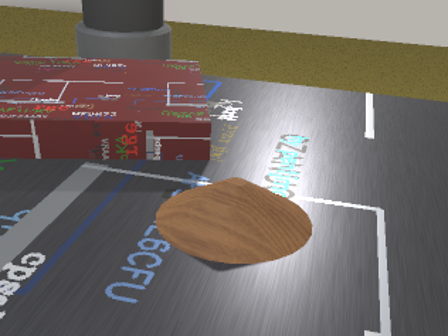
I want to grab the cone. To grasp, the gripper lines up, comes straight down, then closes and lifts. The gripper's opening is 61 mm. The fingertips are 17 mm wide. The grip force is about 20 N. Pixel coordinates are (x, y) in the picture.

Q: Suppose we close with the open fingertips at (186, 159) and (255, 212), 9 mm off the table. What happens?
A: A finger hits the cone on the way in.
